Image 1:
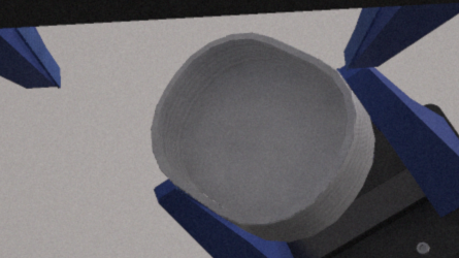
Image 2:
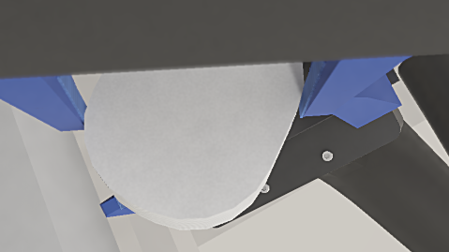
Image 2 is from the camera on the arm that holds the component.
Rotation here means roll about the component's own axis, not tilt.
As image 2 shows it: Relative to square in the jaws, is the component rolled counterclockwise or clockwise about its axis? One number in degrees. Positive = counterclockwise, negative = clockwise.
-29
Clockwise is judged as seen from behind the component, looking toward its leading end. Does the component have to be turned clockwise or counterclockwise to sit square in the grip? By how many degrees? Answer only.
counterclockwise, 29°
